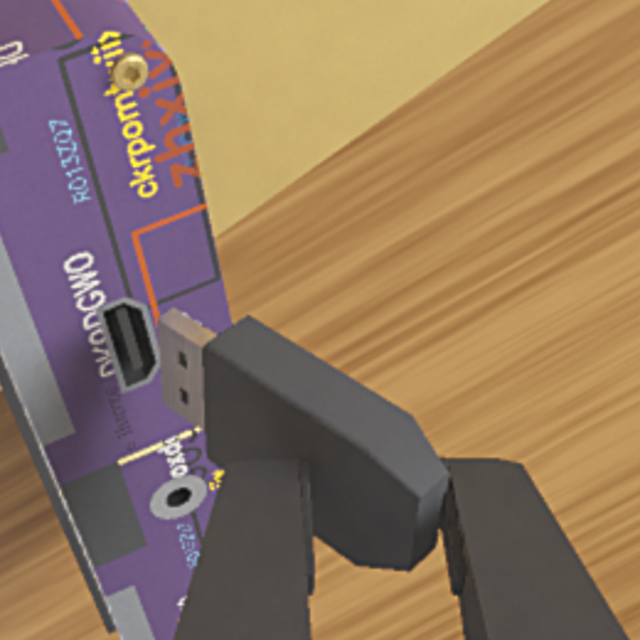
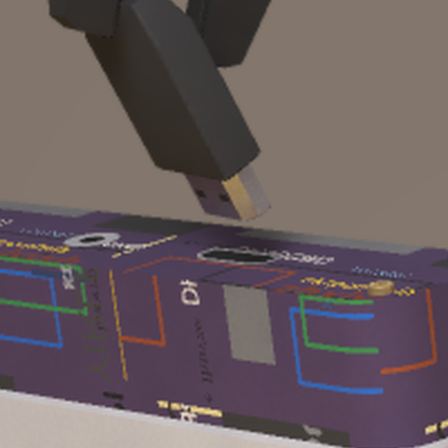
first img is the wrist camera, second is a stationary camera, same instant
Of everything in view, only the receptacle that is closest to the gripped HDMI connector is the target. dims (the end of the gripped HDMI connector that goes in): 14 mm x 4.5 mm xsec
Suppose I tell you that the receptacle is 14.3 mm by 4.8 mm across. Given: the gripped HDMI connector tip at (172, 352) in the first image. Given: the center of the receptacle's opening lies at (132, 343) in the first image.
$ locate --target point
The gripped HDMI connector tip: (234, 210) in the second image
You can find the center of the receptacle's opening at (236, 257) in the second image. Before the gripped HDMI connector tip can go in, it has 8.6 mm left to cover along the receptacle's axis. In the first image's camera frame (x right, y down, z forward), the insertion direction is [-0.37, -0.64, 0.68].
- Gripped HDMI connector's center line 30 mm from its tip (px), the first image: (363, 480)
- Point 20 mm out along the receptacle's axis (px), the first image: (188, 449)
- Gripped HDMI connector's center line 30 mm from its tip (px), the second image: (146, 44)
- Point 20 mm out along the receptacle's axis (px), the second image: (220, 130)
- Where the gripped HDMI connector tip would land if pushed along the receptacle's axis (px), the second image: (241, 264)
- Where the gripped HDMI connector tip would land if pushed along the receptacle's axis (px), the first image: (148, 309)
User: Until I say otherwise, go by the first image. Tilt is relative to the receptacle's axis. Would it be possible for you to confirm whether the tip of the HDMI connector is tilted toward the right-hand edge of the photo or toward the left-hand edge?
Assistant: It is tilted toward the left-hand edge.
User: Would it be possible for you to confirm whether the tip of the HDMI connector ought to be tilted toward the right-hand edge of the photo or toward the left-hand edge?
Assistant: It ought to be tilted toward the right-hand edge.
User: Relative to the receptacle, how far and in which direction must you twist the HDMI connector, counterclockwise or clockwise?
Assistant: Twist it 9° counterclockwise.
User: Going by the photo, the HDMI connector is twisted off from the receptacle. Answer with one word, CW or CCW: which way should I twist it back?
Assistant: CCW
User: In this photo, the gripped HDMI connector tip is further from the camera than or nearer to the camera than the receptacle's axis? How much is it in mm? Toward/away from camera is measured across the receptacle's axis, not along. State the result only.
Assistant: Nearer, 3.9 mm
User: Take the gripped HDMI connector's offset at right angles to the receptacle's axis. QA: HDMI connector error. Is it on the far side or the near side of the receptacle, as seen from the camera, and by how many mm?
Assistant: Near side, 3.9 mm
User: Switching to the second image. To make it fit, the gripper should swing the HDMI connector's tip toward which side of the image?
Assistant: Left
